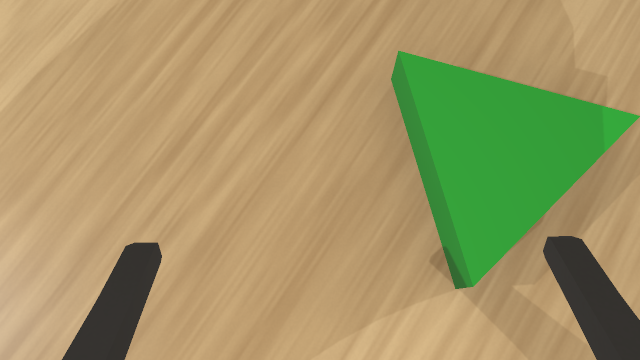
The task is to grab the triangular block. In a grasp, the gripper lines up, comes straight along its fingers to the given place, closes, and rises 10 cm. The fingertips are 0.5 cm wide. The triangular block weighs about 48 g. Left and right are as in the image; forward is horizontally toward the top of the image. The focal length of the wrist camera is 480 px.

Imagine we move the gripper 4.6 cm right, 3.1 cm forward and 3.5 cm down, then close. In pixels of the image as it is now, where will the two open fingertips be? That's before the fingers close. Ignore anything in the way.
(365, 156) and (639, 151)

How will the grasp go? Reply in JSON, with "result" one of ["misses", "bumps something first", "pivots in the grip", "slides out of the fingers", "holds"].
{"result": "misses"}

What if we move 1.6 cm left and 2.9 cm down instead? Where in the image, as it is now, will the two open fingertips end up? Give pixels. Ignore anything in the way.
(139, 261) and (437, 257)

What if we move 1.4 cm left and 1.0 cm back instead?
(88, 297) and (480, 292)
